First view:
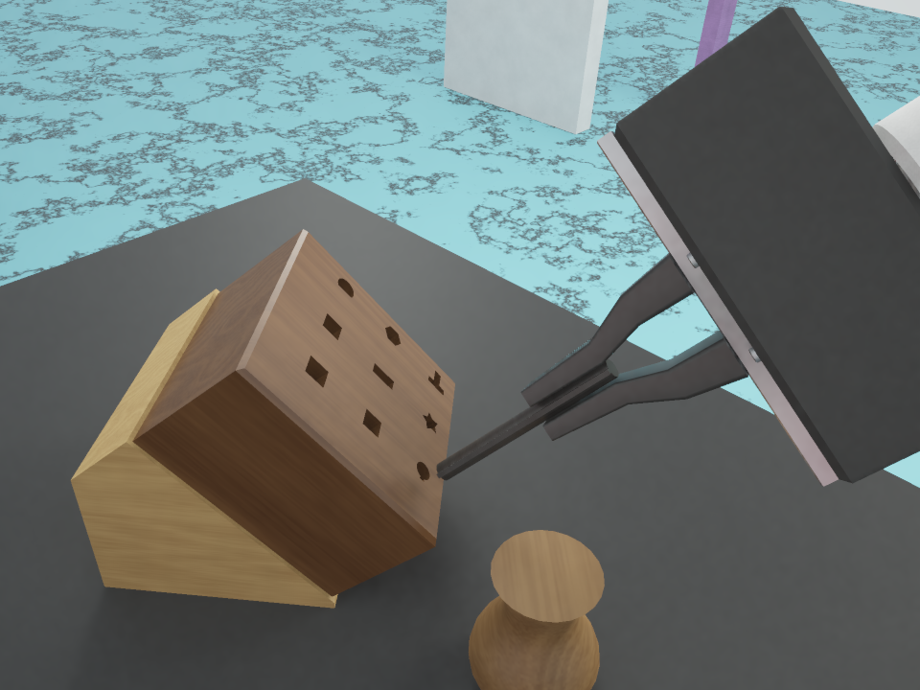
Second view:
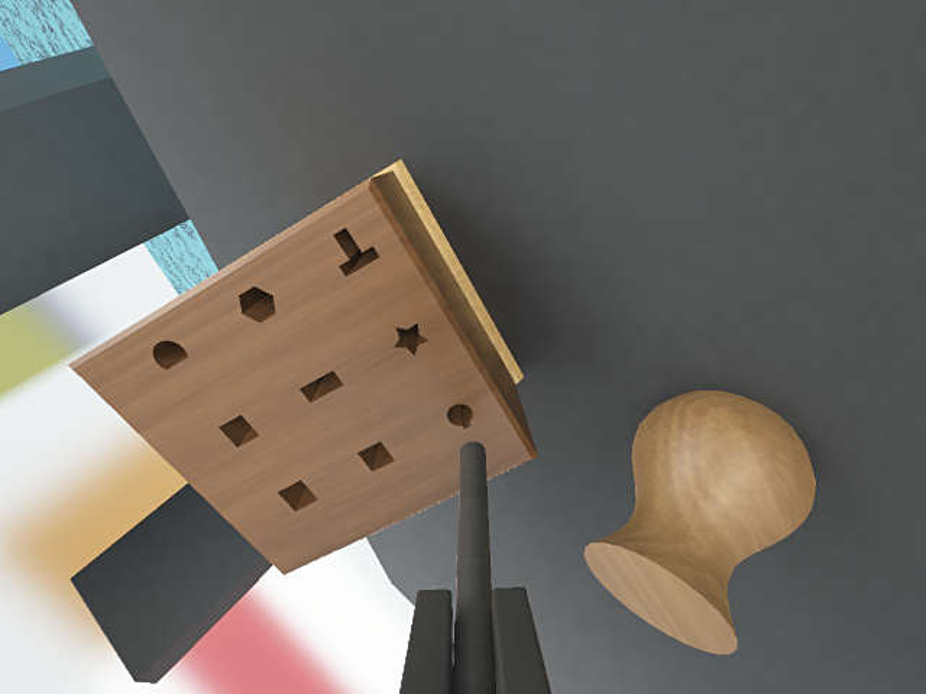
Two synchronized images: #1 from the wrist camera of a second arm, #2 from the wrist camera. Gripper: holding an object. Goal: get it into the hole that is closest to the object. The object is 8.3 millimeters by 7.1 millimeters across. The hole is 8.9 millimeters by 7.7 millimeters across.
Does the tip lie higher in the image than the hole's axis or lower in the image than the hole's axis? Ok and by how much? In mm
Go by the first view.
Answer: 3.8 mm lower

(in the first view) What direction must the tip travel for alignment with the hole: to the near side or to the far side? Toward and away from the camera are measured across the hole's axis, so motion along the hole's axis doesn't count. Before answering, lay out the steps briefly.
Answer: The first view: tip at [442, 471], hole at [423, 470]
The second view: tip at [472, 451], hole at [460, 415]
Let g be the gap along the axis, d the offset away from the first view's camera, and s the offset downward in the first view
s ≈ 3.8 mm
In the first view it looks 6.2 mm out along the axis: 0.86 g + 0.51 d = 6.2
In the second view it looks 10.3 mm out along the axis: 0.53 g - 0.84 d + 0.14 s = 10.3
Solving: g = 10.3 mm, d = -5.2 mm
Answer: Far side

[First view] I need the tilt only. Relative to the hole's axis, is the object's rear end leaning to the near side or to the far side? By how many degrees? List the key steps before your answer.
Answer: If it were straight, the object would be seen about 61° from end-on
It's seen about 57° from end-on
Its rear end leans 61 - 57 = 4° to the near side, so its tip points to the far side
Answer: 4 deg to the near side

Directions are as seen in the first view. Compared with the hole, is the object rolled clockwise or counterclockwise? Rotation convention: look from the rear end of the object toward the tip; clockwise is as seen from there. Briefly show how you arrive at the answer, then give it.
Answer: Across its tip, its midline runs from [437, 464] to [448, 479]
Matched to the hole, that would run from [436, 466] to [449, 477]
So it's rolled about 27° clockwise
Answer: Clockwise
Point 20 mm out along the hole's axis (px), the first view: [464, 448]
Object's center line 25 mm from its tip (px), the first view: [492, 441]
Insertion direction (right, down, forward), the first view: [-0.78, 0.47, 0.41]
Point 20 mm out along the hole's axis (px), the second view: [462, 456]
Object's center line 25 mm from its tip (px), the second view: [473, 521]
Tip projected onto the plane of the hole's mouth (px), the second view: [470, 430]
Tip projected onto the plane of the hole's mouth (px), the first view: [421, 483]

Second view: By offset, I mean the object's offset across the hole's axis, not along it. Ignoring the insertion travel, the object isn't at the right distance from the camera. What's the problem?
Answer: It's too far from the camera.

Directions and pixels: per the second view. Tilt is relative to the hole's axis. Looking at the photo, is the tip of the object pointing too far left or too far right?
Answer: It's pointing too far right.

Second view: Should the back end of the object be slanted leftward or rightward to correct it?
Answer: It should be slanted rightward.
